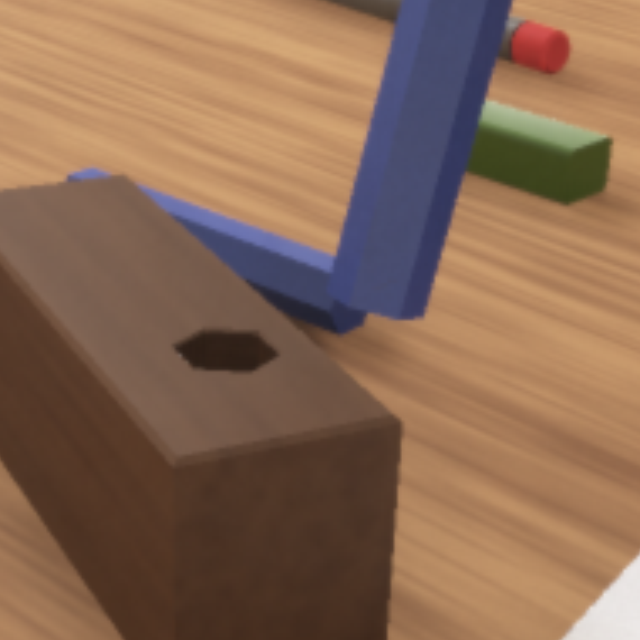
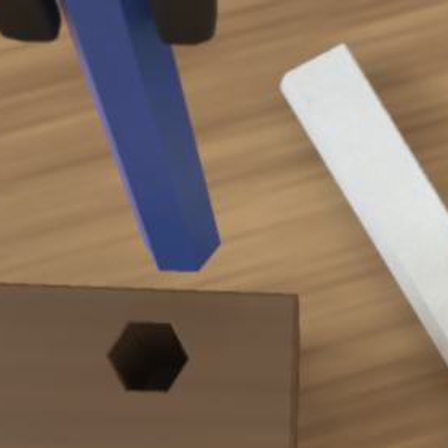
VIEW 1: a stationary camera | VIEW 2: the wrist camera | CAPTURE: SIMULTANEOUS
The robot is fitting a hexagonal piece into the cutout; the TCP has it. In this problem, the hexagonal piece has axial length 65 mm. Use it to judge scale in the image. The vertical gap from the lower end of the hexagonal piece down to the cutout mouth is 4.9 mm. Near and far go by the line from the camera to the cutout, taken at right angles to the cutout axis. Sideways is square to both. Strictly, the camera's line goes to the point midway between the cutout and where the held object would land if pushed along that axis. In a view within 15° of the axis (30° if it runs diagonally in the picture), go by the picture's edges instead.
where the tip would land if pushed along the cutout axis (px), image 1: [372, 344]
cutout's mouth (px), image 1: [227, 349]

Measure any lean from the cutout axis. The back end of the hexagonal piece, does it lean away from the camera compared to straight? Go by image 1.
Yes

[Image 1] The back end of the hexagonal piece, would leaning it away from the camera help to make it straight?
No
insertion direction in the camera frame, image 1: [-0.04, 0.84, 0.53]
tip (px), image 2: [182, 243]
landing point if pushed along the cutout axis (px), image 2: [186, 253]
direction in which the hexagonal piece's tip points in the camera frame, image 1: [-0.25, 0.91, 0.34]
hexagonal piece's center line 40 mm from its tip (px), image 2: [121, 39]
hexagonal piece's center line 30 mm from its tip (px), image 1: [446, 40]

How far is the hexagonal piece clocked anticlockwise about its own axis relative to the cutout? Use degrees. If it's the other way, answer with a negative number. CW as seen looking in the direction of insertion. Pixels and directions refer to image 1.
-2
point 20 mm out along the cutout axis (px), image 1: [229, 180]
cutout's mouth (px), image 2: [148, 356]
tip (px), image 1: [374, 305]

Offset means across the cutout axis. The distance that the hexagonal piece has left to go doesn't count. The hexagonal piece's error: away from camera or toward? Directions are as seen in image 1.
Away from the camera.

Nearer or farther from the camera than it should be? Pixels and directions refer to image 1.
farther

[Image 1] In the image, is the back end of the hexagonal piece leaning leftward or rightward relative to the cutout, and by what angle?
Rightward, 12°

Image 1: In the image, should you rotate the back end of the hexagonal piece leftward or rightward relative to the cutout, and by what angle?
Leftward, 12°

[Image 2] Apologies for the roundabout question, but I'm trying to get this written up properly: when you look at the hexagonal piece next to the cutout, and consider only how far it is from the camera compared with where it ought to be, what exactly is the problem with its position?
It's too far from the camera

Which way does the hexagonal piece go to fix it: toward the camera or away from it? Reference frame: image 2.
Toward the camera, 12.5 mm.

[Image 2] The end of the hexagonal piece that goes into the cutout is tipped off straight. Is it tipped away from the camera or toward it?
toward

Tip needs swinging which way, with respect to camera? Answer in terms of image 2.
Away from the camera.
